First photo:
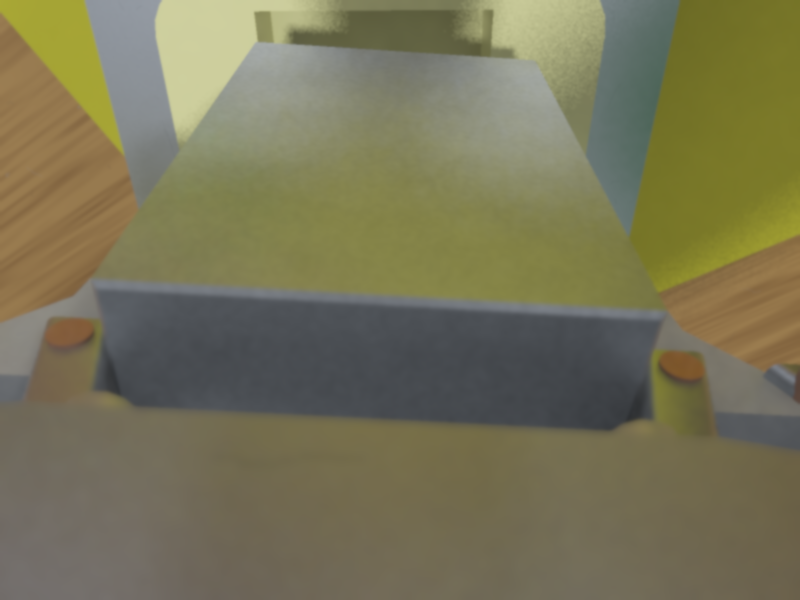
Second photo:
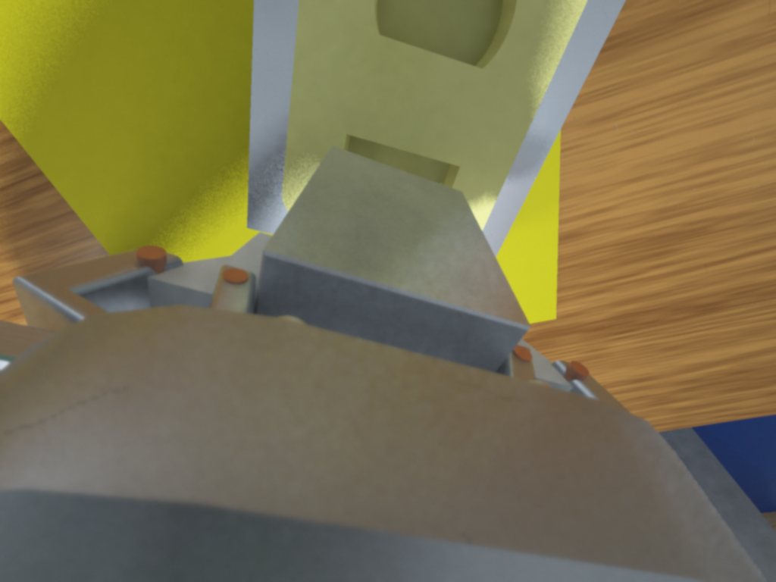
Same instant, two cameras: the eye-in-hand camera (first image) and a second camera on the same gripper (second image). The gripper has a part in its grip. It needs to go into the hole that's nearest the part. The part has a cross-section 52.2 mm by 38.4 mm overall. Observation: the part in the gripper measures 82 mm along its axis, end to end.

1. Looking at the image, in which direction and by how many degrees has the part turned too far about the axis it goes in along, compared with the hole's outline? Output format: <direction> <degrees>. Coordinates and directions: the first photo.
clockwise 4
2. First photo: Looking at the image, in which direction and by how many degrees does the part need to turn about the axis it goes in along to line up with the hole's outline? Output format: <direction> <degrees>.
counterclockwise 4
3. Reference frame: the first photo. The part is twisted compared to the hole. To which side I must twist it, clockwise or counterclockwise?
Counterclockwise
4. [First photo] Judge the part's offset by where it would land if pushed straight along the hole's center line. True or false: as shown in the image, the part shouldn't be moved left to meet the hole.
False
